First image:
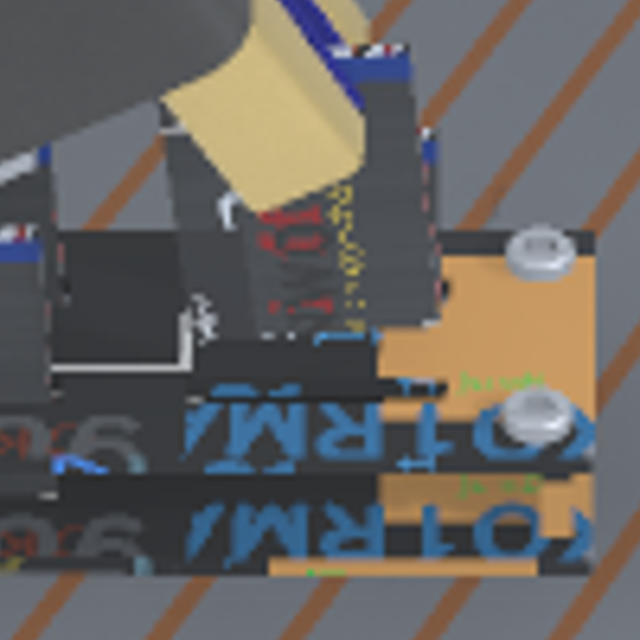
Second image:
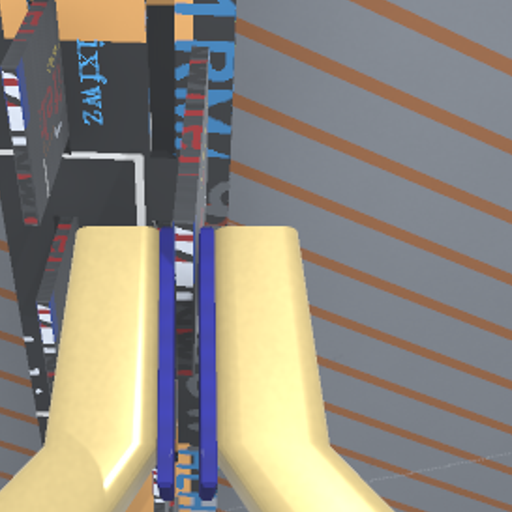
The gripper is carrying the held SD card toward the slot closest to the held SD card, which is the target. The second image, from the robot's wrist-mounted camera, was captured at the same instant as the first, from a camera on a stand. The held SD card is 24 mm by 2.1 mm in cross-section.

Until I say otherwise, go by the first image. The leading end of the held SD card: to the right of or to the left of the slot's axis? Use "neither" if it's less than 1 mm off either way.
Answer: neither

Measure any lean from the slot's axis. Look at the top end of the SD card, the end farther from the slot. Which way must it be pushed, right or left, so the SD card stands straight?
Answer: Right

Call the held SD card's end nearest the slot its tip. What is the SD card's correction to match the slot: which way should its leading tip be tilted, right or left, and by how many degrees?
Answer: Left, 4 degrees

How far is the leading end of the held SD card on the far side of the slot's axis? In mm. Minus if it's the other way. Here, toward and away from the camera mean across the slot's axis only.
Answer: -6.2

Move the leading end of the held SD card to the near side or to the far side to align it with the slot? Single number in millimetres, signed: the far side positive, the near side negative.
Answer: 6.2
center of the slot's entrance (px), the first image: (314, 391)
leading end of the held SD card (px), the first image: (316, 329)
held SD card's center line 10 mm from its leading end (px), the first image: (305, 246)
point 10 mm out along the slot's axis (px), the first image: (312, 310)
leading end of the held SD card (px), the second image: (199, 126)
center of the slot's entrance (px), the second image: (161, 82)
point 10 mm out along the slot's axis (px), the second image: (154, 118)
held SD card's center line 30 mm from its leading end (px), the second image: (185, 293)
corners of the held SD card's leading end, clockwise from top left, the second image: (191, 45), (208, 45), (206, 195), (191, 195)
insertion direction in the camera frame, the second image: [0.07, -0.63, 0.77]
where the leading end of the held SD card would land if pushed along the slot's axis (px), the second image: (204, 80)
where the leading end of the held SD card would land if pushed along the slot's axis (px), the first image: (319, 430)

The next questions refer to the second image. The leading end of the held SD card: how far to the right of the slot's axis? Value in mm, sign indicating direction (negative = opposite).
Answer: 6.0
